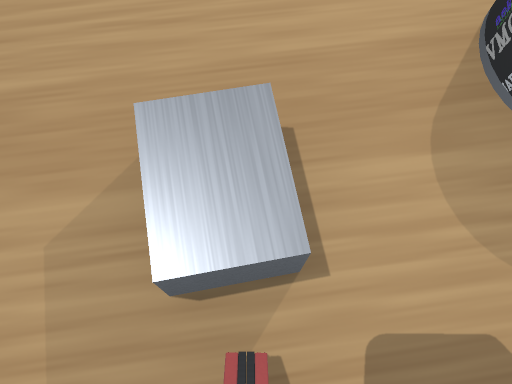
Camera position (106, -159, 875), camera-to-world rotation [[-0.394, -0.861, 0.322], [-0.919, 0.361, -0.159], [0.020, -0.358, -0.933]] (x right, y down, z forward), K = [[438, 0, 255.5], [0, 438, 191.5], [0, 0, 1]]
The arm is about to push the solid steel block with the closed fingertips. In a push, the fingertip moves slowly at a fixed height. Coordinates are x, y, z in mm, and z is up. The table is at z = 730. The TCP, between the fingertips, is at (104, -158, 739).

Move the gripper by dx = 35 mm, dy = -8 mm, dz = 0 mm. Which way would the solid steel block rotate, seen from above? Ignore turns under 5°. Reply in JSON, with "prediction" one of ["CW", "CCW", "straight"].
{"prediction": "straight"}
